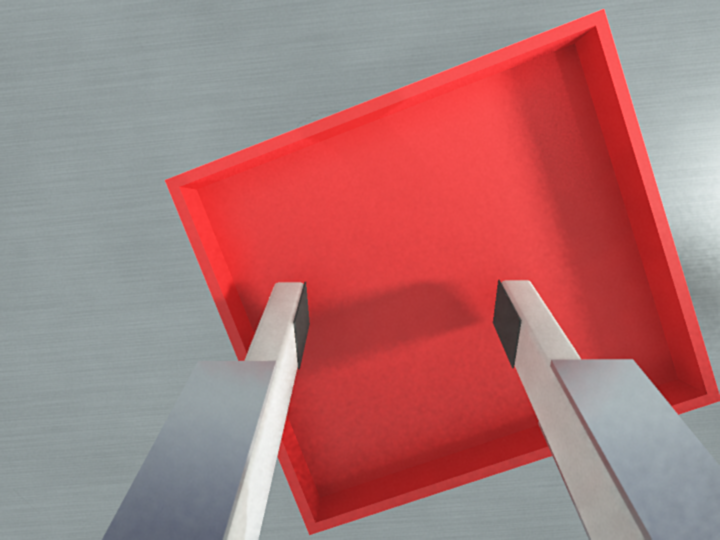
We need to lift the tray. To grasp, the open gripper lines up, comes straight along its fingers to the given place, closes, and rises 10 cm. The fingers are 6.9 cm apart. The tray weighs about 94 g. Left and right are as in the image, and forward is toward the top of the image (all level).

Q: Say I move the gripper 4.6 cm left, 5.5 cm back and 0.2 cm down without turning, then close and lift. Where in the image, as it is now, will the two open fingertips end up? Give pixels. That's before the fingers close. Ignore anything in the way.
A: [194, 439] and [370, 439]

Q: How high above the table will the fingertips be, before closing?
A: 1.0 cm

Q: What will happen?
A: It's held firmly, and lifts cleanly.

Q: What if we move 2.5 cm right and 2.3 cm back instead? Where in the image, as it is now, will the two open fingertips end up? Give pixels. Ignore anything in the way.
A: [375, 364] and [560, 363]

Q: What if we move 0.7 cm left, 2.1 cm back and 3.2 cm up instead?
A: [270, 388] and [496, 387]
